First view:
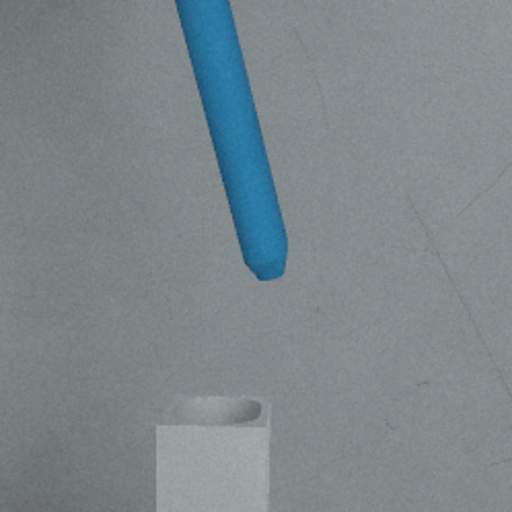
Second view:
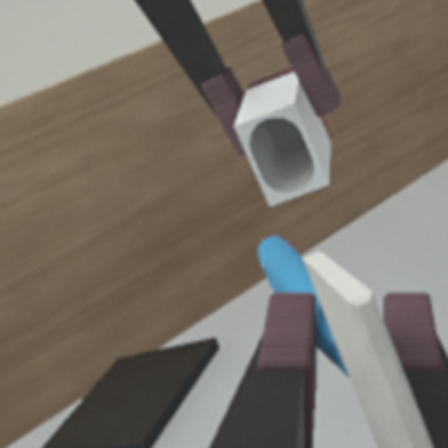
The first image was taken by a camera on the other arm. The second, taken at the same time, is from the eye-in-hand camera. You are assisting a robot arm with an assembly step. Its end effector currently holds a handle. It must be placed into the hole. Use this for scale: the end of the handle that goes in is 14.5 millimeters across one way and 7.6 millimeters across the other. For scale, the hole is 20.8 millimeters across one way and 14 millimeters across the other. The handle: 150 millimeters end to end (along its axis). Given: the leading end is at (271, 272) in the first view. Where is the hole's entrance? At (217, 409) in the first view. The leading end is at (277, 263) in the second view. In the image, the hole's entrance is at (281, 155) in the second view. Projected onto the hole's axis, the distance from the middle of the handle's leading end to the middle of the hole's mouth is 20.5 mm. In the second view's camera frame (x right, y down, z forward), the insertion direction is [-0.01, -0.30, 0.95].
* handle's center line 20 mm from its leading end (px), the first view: (243, 159)
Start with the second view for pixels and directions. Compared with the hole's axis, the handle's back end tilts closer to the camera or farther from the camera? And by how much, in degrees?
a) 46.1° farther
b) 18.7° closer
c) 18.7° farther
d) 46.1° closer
b
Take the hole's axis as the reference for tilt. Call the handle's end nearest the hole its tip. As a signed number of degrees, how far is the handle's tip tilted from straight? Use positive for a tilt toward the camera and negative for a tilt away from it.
-18.7°
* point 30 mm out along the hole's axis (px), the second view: (274, 196)
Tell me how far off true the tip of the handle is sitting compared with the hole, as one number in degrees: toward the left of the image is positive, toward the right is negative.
5.8°
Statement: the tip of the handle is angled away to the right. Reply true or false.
false
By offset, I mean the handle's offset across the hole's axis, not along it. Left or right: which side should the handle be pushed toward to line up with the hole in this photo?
left
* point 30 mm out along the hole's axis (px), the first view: (218, 217)
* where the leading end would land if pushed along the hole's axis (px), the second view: (282, 231)
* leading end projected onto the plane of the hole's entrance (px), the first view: (269, 388)
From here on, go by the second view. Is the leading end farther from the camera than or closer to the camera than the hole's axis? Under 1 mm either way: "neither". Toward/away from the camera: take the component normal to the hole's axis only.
farther
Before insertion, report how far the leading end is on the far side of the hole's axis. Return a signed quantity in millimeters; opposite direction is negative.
+20
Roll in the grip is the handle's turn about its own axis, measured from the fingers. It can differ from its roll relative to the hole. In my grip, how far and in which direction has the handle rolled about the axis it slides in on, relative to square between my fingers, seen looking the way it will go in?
21.3° counterclockwise
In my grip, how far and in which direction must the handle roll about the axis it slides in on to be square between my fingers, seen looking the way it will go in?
21.3° clockwise
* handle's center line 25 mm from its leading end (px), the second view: (288, 276)
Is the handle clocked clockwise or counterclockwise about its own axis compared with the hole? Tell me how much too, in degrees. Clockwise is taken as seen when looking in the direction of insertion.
1.4° clockwise
